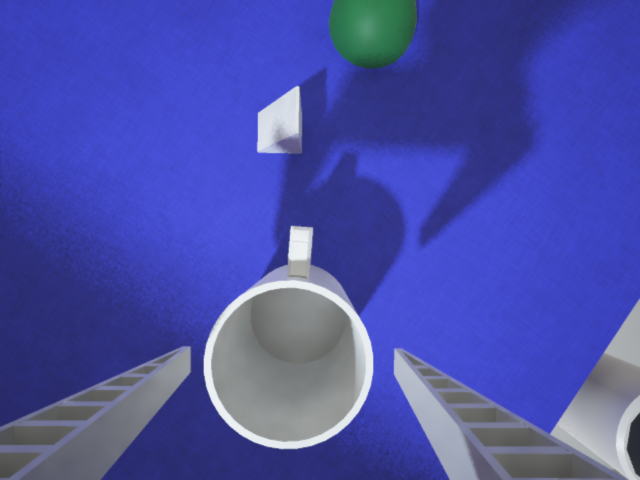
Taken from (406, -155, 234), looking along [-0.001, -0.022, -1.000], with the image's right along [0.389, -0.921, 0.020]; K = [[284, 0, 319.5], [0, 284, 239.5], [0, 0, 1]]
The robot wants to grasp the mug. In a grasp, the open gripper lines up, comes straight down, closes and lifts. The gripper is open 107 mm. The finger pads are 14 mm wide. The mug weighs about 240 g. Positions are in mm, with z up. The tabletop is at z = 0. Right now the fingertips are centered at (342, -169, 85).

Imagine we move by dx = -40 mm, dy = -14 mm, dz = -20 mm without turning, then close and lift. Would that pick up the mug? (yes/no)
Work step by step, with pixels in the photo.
Open fingertips: (200, 416) and (379, 416)
Their height above the table: 65 mm
Way in: clear.
The fingers overlap it by 27 mm from their tips.
They meet a corner or a slope.
That's too steep for friction to hold.
Answer: no
